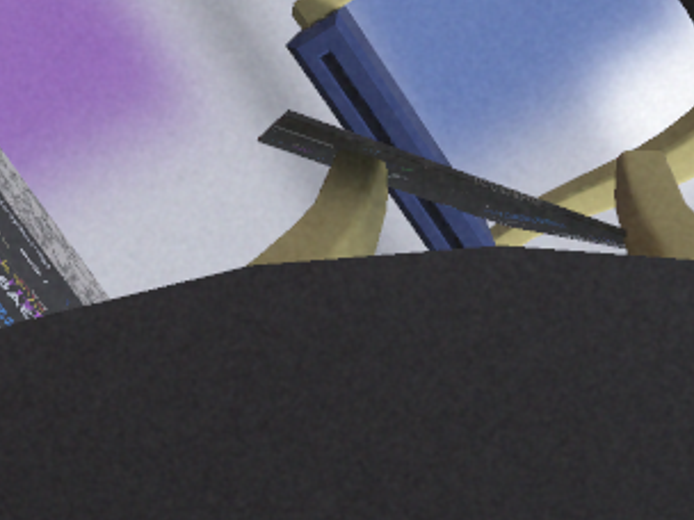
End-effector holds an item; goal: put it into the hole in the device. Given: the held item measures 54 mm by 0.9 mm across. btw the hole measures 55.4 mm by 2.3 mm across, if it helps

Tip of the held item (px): (387, 184)
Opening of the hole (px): (397, 161)
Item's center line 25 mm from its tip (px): (411, 185)
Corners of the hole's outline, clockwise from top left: (320, 58), (329, 52), (468, 256), (460, 261)
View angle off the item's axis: 10°
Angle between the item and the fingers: 28°
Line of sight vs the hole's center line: 13°
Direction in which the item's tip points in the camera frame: [-0.33, -0.06, 0.94]
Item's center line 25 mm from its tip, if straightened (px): (389, 217)
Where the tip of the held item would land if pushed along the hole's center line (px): (387, 167)

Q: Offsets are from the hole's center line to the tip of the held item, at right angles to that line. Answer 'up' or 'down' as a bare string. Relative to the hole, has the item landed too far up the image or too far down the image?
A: down

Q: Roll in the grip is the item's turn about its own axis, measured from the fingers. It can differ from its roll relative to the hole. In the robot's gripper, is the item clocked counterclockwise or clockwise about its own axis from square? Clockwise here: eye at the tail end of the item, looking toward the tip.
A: Clockwise

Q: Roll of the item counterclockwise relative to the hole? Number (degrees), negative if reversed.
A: +37

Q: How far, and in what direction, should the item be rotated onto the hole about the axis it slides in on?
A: 37 degrees clockwise

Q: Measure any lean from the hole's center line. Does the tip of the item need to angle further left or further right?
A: Further right

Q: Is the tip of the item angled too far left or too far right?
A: Too far left

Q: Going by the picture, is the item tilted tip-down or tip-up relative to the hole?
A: tip-down
